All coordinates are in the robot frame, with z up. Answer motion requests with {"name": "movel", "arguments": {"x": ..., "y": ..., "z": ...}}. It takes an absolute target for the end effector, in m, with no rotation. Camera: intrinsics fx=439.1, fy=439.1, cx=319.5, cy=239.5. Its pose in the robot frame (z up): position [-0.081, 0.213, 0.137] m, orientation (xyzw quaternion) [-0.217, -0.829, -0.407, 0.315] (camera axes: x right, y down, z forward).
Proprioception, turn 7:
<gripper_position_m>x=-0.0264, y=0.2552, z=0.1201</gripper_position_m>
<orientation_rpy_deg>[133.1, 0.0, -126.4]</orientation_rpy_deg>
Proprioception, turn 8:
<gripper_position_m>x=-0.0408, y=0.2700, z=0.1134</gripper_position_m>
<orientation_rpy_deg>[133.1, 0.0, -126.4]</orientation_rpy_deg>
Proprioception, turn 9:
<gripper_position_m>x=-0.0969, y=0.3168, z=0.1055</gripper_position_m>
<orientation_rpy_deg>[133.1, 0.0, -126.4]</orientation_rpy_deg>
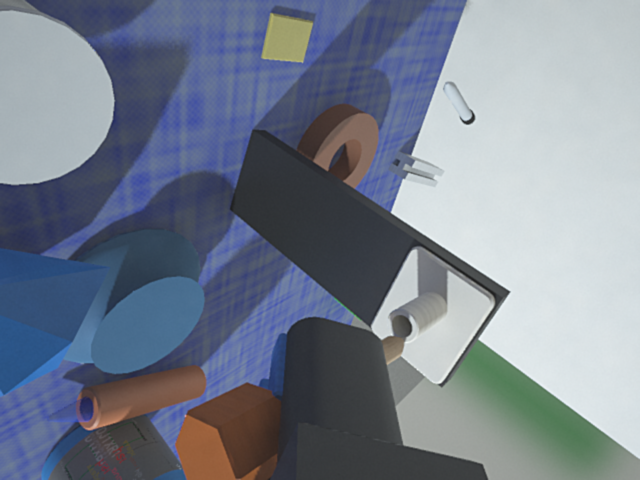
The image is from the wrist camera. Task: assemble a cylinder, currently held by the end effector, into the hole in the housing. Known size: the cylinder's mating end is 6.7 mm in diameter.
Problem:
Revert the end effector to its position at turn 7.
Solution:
{"name": "movel", "arguments": {"x": -0.0264, "y": 0.2552, "z": 0.1201}}
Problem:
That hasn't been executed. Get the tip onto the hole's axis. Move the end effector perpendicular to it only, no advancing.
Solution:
{"name": "movel", "arguments": {"x": -0.1000, "y": 0.3126, "z": 0.1036}}
